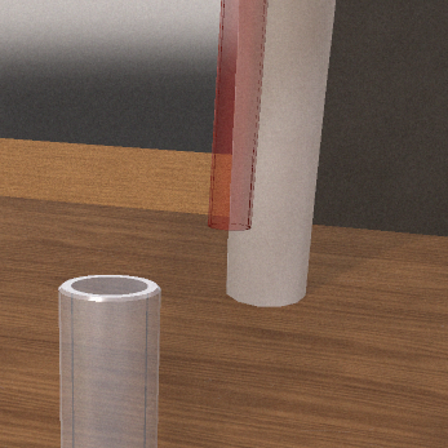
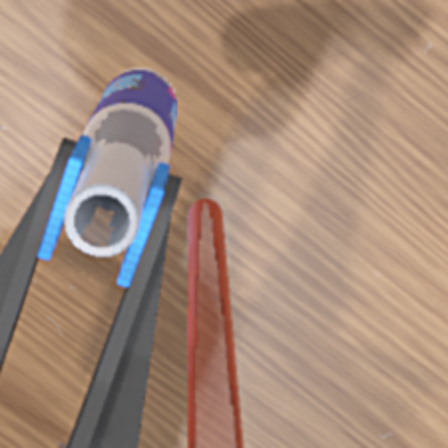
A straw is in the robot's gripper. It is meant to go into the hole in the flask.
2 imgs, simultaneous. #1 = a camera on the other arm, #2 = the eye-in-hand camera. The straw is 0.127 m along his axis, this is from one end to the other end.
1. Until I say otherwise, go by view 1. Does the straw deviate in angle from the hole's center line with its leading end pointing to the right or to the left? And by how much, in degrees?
Left, 1 degree
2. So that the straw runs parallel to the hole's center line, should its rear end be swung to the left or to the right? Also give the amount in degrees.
Left, 1 degree
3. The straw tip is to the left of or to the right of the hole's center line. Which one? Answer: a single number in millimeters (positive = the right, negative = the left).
15
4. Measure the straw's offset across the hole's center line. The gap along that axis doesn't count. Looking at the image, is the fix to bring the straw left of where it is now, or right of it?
The fix is to bring it left.
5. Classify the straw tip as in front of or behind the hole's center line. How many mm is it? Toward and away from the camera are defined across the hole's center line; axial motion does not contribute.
Behind, 9 mm
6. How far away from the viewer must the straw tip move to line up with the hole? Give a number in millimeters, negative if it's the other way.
-9
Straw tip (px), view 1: [229, 226]
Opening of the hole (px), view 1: [109, 285]
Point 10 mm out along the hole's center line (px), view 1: [110, 204]
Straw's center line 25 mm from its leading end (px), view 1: [242, 23]
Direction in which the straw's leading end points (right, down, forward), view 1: [-0.03, 0.96, 0.29]
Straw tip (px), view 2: [205, 215]
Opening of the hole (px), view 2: [101, 221]
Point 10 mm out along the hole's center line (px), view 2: [96, 236]
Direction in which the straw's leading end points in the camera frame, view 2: [-0.06, -0.24, 0.97]
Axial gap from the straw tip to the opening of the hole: 6 mm
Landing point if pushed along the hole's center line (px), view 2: [205, 206]
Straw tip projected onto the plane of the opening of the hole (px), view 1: [227, 271]
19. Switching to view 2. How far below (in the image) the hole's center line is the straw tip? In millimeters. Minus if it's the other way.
-2
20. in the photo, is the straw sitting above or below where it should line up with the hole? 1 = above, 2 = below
1
